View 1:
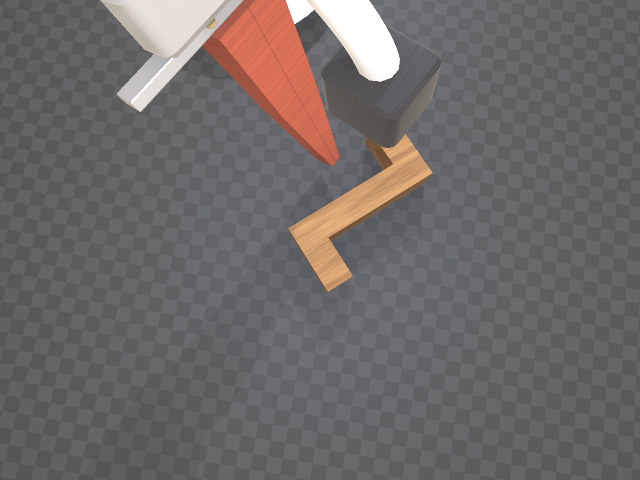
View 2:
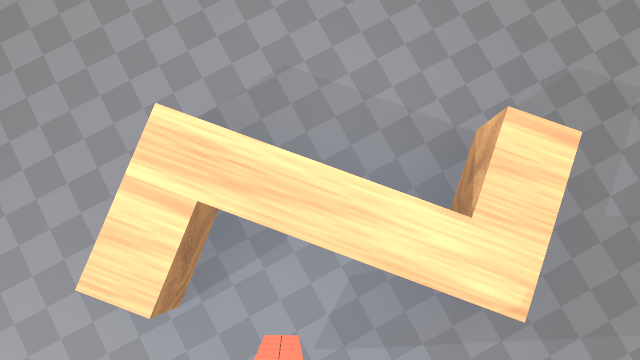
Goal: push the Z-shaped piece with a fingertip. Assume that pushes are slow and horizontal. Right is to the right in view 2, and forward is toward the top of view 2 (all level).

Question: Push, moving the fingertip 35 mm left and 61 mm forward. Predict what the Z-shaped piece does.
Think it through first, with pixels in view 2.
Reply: The push goes from (282, 355) to (152, 114).
In view 2, it goes mostly up.
The center of mass is at (332, 212).
The push's line passes left of the center of mass.
Pushing up, left of the center of mass, turns it clockwise.
Answer: It slides, and turns clockwise by about 25° (seen from above).
